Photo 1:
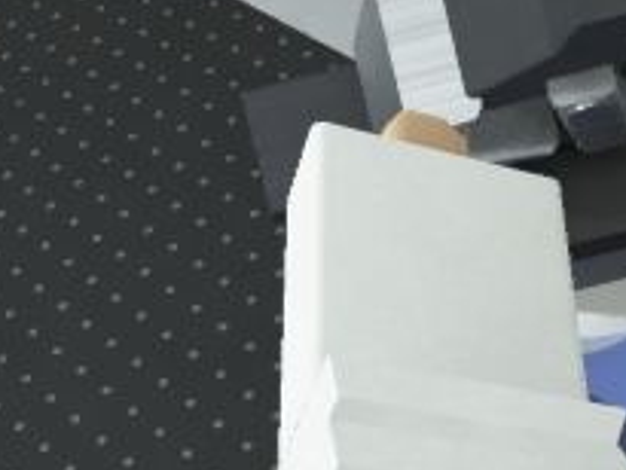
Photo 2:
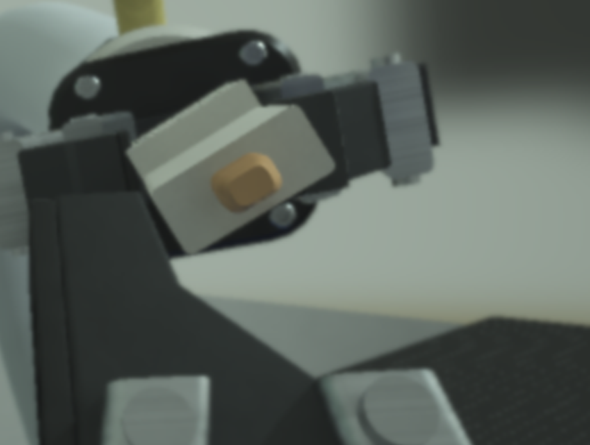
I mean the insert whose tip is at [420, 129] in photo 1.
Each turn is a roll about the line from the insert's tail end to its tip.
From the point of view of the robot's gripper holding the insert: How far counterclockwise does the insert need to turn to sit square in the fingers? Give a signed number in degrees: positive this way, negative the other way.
21
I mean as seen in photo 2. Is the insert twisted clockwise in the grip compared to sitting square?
no
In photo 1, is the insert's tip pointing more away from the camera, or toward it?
away
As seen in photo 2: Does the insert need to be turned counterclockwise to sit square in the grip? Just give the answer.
no
